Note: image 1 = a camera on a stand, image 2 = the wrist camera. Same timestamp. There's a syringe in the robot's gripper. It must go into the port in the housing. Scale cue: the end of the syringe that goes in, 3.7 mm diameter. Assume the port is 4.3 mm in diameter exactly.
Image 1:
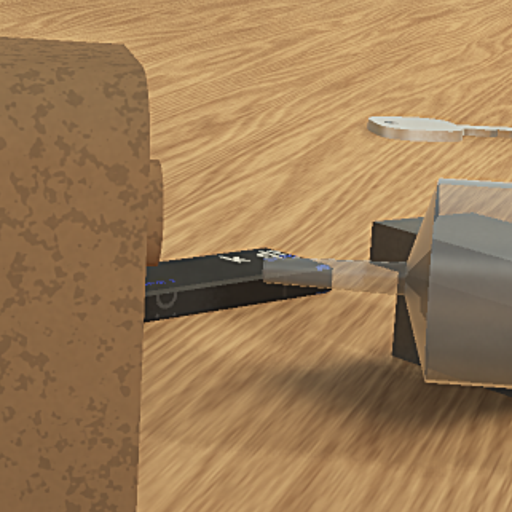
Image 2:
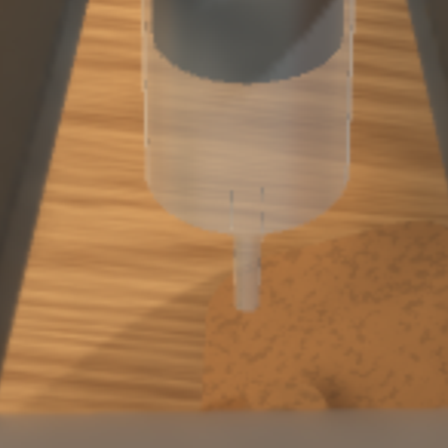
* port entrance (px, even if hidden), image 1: [157, 213]
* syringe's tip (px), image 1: [264, 269]
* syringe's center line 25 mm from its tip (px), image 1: [485, 284]
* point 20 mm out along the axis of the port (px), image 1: [335, 220]
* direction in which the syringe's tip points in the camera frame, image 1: [-1.00, -0.07, 0.03]
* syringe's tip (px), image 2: [246, 303]
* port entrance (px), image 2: [279, 421]
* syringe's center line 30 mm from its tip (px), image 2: [247, 83]
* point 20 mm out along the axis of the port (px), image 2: [230, 285]
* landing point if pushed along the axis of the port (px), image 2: [276, 383]
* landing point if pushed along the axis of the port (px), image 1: [154, 265]
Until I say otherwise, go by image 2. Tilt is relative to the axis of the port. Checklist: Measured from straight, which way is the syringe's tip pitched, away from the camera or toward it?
The tip is pitched 6° away from the camera.
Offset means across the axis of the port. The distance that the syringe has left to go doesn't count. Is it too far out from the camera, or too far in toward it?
Too far out from the camera, 5.9 mm.
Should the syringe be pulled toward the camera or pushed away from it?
pulled
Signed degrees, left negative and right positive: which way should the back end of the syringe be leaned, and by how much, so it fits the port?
-16°
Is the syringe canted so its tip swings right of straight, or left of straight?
Left
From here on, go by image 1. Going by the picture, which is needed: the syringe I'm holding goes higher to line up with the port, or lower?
higher
